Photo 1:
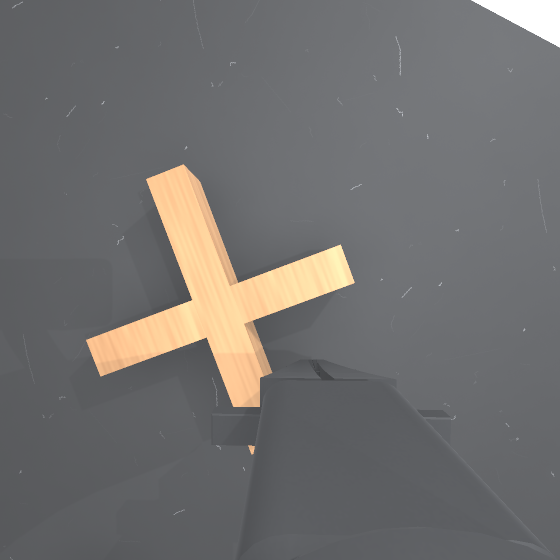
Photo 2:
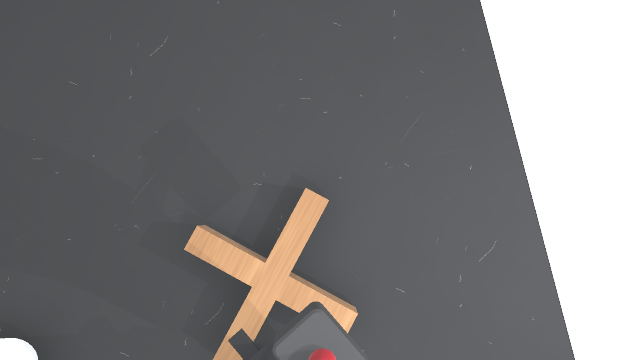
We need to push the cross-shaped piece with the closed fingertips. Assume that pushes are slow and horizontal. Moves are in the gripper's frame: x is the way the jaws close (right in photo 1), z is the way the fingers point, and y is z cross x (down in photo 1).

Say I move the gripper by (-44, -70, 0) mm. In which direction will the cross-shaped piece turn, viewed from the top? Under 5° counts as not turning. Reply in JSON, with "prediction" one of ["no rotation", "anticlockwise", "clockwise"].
{"prediction": "anticlockwise"}
